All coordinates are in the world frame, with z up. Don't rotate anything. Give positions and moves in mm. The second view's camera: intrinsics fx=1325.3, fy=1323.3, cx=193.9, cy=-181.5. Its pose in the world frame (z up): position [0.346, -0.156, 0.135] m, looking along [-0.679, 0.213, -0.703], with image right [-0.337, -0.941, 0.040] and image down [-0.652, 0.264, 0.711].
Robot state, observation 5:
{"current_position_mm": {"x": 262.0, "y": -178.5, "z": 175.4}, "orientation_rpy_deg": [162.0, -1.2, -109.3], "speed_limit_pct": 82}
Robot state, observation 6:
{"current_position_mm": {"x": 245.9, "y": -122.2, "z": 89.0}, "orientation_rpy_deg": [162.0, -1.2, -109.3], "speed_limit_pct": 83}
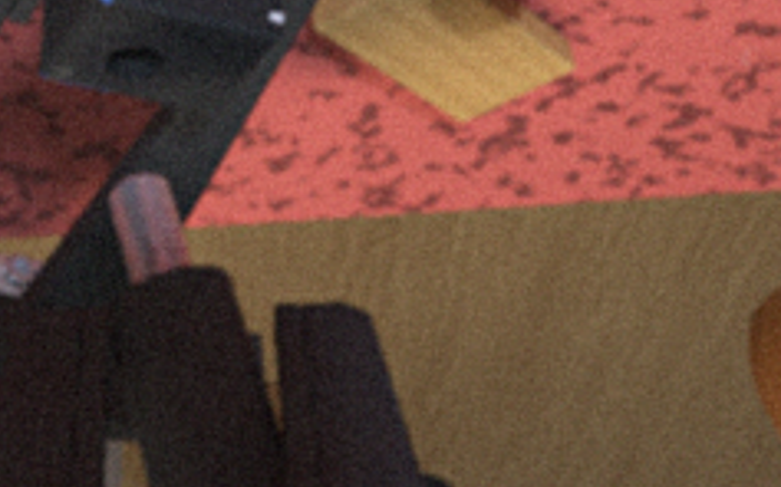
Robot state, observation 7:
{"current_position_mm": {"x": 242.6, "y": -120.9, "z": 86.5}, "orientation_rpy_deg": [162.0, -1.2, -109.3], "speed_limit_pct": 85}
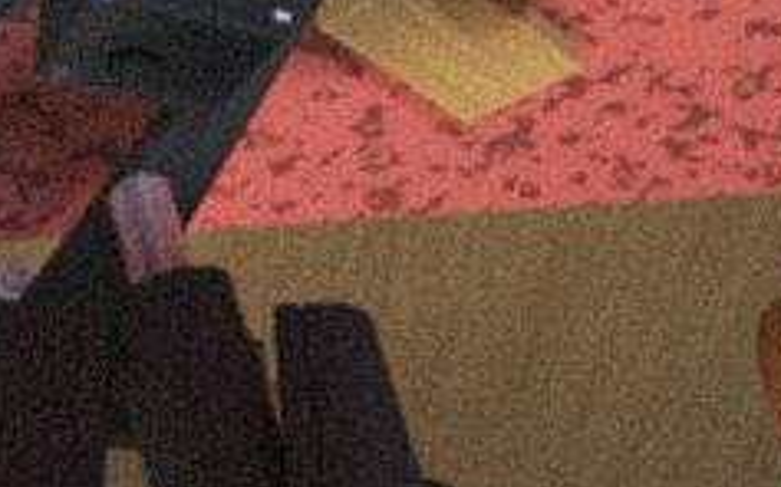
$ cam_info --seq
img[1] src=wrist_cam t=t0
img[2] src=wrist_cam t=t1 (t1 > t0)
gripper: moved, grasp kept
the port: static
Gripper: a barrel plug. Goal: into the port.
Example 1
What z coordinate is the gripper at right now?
86.5 mm

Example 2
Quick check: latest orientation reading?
[162.0, -1.2, -109.3]

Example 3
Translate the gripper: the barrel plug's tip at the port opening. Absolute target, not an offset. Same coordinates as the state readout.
{"x": 248.2, "y": -123.1, "z": 77.4}

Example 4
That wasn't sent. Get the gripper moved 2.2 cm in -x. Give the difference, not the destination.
{"x": -22.0, "y": 0.0, "z": 0.0}
